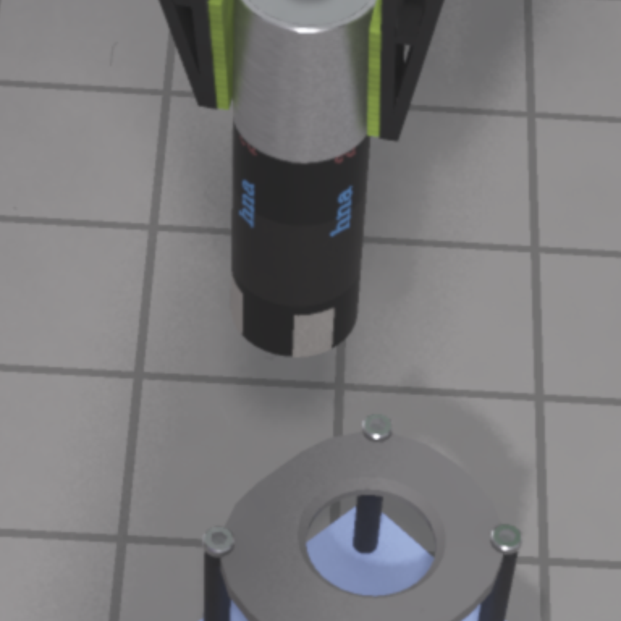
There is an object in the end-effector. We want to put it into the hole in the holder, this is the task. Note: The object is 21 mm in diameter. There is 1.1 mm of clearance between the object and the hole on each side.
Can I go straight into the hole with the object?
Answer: No. Move the object 16.4 mm right and 12.2 mm closer to the camera. Then guide it straight in.
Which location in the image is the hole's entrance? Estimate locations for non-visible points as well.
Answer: (371, 536)
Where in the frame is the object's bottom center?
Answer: (294, 310)
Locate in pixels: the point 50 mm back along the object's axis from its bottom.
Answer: (303, 84)
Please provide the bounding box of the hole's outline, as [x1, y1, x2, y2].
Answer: [306, 484, 436, 590]
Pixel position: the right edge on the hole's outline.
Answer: (436, 541)
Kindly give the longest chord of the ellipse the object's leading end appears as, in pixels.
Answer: 127 px
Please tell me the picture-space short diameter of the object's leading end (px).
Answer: 94 px
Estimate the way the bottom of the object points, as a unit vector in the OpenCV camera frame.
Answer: [-0.05, 0.61, 0.79]
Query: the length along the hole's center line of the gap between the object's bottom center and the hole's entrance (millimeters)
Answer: 44.8 mm
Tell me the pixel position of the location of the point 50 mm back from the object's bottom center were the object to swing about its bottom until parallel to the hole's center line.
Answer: (307, 88)
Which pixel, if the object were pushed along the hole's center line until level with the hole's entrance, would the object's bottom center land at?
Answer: (284, 474)
